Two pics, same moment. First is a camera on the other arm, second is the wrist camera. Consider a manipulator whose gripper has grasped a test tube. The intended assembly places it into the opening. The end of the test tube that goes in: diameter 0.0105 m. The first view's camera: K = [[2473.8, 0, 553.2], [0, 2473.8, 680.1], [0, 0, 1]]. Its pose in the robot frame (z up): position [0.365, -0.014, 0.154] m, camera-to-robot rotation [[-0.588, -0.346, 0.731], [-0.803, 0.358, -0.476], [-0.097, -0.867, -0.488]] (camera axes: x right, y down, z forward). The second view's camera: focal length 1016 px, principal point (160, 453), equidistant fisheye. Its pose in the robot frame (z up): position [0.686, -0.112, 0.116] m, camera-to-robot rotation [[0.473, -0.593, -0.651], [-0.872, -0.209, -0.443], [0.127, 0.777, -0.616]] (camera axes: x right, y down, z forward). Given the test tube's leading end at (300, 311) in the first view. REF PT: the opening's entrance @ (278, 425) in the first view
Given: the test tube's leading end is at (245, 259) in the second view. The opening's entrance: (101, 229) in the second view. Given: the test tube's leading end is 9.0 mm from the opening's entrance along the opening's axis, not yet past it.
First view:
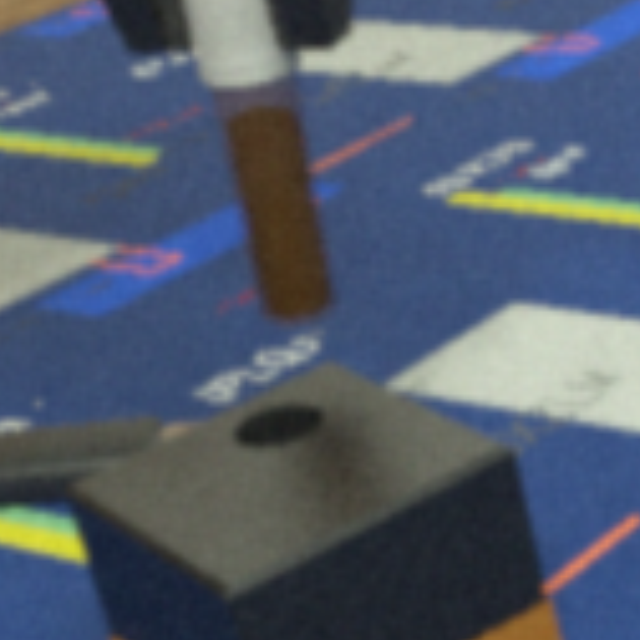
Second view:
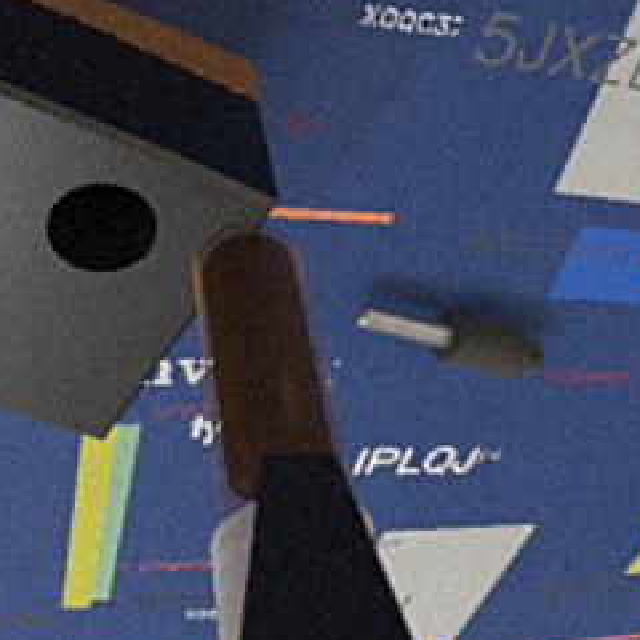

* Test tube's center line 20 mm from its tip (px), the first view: (270, 166)
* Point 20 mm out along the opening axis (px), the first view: (239, 283)
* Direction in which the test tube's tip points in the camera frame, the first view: [0.13, 0.83, 0.54]
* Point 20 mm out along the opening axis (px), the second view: (99, 358)
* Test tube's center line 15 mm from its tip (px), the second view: (265, 370)
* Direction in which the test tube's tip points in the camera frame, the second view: [-0.05, -0.78, 0.62]
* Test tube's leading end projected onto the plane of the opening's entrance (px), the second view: (237, 207)
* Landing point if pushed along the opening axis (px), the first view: (316, 372)
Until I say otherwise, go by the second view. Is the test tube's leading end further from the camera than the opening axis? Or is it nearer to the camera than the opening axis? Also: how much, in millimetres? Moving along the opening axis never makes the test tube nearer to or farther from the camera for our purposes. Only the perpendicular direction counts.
1.6 mm nearer
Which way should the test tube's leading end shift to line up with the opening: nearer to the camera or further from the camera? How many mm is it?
1.6 mm further
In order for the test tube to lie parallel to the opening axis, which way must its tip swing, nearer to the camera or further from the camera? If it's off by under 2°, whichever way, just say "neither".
Further
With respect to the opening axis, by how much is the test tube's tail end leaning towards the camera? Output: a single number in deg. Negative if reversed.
-3
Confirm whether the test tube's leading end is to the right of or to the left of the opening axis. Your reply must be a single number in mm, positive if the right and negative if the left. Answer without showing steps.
14.4
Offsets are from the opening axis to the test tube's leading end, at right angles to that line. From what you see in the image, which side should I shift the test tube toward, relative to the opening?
The left
